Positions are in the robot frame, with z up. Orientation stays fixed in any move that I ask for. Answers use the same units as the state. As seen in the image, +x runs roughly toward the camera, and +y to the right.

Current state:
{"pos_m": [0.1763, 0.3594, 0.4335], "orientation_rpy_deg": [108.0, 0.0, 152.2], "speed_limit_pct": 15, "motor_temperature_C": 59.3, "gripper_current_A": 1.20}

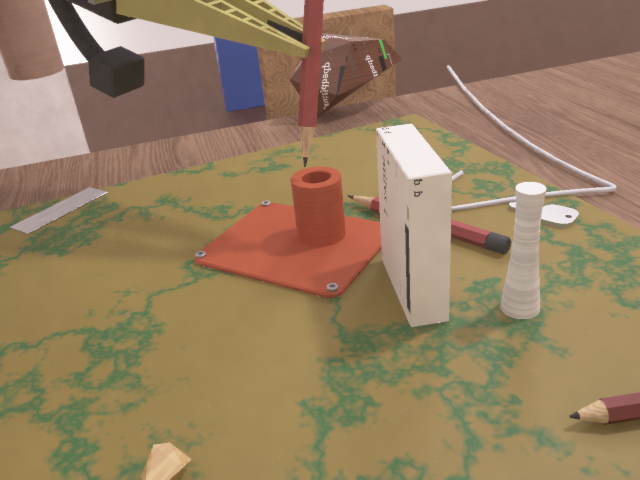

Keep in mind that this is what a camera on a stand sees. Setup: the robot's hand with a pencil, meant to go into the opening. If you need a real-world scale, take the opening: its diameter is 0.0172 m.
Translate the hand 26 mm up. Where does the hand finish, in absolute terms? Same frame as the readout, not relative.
[0.1763, 0.3594, 0.4595]
